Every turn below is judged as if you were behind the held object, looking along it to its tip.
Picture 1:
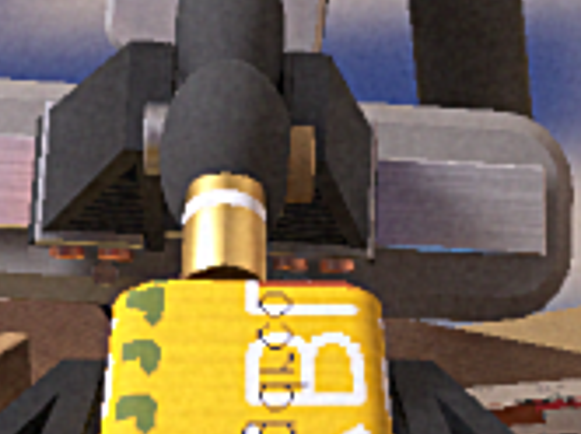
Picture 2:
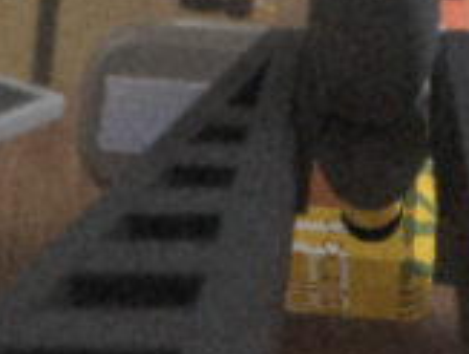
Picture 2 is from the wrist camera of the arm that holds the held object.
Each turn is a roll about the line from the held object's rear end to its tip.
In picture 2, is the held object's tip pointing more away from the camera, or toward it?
away
